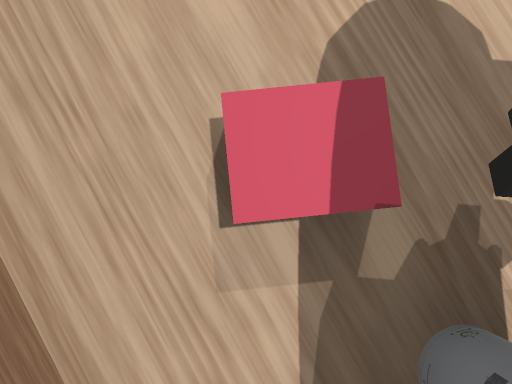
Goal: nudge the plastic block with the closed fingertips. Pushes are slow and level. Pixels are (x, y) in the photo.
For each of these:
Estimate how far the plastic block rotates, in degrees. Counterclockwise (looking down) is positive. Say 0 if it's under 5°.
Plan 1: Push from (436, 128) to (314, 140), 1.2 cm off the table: 24
